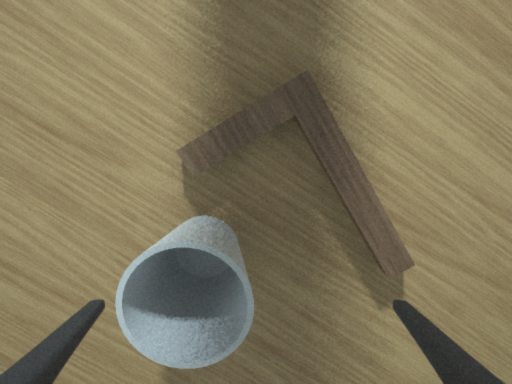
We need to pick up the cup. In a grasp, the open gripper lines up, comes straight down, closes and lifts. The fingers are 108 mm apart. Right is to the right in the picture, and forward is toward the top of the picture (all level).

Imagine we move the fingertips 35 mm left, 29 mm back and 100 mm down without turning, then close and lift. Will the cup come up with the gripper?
Yes.

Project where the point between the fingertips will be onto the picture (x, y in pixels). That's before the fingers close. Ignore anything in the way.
[195, 271]
